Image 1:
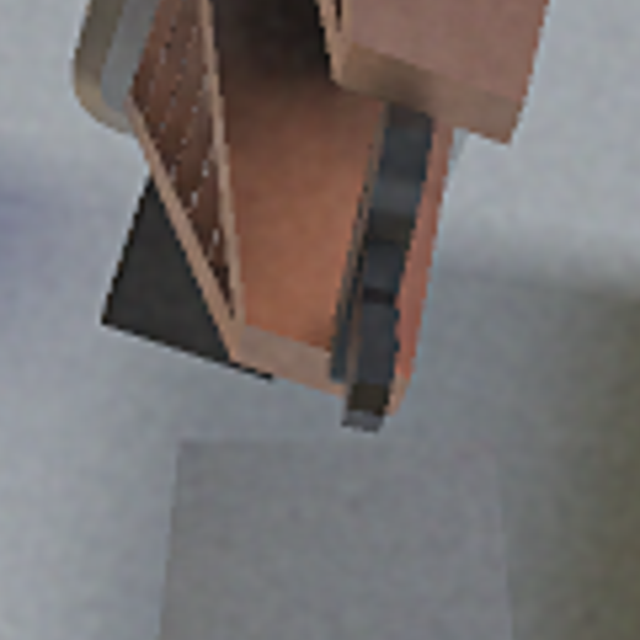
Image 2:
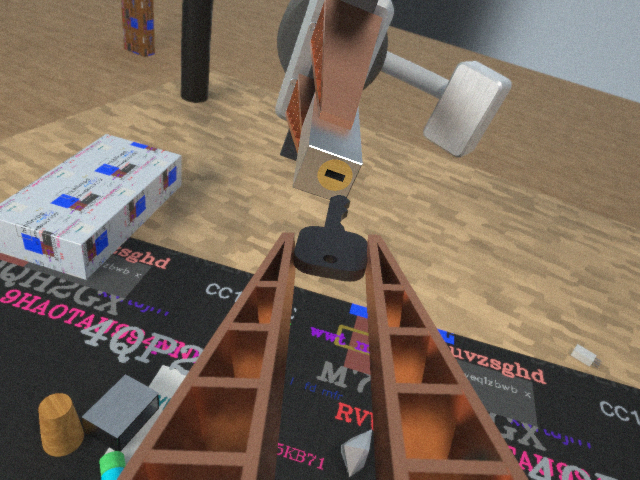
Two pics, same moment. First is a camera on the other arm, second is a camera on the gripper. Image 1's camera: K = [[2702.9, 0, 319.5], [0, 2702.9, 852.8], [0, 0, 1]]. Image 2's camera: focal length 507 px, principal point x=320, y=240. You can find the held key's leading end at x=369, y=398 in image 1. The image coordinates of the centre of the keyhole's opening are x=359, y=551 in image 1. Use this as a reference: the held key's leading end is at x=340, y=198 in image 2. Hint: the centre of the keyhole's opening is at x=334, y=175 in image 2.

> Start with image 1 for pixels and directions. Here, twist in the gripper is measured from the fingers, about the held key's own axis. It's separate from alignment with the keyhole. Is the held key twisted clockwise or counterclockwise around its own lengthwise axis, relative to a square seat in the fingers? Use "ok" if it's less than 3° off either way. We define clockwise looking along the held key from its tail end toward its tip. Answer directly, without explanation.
Clockwise
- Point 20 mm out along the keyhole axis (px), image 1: x=357, y=403
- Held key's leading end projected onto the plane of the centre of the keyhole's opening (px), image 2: x=340, y=175

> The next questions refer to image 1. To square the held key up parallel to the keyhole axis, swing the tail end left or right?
Left

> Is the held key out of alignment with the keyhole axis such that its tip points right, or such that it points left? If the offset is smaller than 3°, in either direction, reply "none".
none
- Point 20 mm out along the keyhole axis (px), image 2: x=334, y=203

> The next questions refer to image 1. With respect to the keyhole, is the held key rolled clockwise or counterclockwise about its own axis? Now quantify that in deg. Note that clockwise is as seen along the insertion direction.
Counterclockwise, 12.2°

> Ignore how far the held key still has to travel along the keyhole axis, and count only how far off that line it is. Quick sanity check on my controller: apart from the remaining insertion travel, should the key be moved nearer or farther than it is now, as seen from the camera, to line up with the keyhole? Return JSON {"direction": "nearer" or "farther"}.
{"direction": "farther"}

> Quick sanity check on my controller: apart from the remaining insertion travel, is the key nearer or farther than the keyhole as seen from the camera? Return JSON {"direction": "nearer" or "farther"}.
{"direction": "nearer"}
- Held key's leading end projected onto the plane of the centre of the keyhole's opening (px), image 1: x=372, y=523
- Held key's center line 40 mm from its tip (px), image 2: x=329, y=263
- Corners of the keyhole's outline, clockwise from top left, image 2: x=327, y=168, x=345, y=175, x=342, y=182, x=324, y=175

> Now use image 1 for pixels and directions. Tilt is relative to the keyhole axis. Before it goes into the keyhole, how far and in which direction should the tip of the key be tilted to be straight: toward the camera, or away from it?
5.5° away from the camera

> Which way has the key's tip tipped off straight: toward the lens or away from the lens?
Toward the lens, by 5.5°.
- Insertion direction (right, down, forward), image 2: [0.03, -0.57, 0.82]
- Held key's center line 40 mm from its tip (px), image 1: x=381, y=213

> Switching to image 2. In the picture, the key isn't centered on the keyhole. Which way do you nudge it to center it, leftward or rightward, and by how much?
Leftward, 2.1 mm

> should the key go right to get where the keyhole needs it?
no
